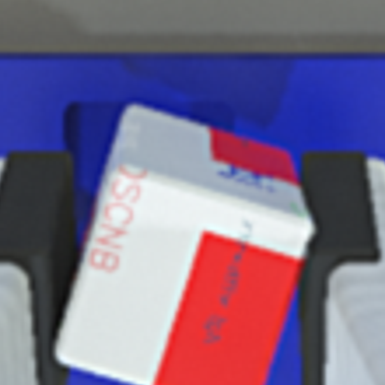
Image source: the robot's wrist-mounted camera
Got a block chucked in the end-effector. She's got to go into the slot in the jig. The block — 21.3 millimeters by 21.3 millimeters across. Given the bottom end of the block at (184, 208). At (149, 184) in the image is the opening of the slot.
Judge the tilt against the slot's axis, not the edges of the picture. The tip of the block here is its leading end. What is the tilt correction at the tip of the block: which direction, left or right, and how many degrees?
Right, 3°
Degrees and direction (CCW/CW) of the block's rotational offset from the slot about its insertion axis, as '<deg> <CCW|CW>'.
18 CW
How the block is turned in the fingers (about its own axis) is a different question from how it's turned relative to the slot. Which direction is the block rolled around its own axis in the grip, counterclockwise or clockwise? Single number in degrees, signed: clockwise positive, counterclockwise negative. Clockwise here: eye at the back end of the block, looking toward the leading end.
18
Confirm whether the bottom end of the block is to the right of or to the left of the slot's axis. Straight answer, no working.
Right
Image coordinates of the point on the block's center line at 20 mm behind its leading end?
(184, 259)
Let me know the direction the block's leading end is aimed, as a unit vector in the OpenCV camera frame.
[-0.05, -0.09, 0.99]
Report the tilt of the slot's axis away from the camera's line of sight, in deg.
15
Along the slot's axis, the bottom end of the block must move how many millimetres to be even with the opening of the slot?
11.2 mm
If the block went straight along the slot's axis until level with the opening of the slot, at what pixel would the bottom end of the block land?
(188, 185)
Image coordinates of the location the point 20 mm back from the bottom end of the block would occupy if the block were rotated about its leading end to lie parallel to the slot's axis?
(175, 259)
